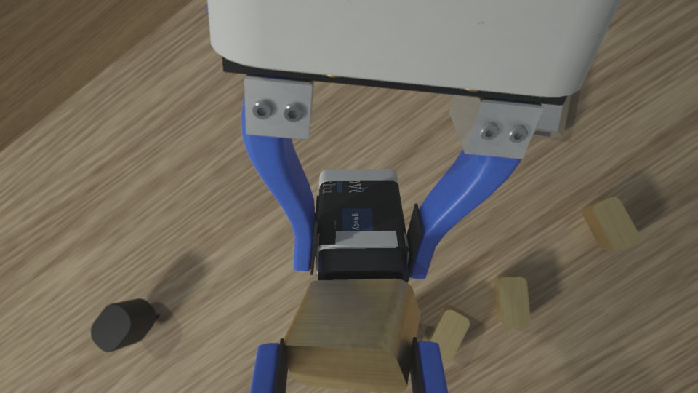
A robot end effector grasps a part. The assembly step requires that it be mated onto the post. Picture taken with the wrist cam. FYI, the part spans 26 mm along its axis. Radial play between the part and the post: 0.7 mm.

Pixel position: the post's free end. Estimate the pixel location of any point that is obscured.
[363, 285]

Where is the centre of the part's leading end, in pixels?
[363, 300]

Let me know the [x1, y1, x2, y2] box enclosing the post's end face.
[317, 270, 409, 299]

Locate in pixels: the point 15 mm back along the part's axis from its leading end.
[351, 337]

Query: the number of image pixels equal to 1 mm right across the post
2.9

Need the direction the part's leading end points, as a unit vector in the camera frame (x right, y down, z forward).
[0.27, -0.58, 0.77]

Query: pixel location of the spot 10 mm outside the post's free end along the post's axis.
[364, 308]

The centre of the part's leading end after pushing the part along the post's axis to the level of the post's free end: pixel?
[362, 284]

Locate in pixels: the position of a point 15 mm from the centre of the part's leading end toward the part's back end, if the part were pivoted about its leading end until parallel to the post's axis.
[364, 339]

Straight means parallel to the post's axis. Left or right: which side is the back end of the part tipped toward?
Left

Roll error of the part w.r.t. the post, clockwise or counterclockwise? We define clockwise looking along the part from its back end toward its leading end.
Counterclockwise

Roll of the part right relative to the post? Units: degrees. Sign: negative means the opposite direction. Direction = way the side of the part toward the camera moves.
-18

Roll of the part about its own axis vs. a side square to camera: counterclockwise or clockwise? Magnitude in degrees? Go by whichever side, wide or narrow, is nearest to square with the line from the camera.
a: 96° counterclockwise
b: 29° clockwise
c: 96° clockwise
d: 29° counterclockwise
d

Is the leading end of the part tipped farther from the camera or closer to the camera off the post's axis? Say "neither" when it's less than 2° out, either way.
neither

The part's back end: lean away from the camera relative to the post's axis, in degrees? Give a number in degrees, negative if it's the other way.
-1

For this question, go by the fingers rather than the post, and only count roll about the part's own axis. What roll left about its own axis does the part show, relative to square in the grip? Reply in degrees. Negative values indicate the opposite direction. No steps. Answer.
18
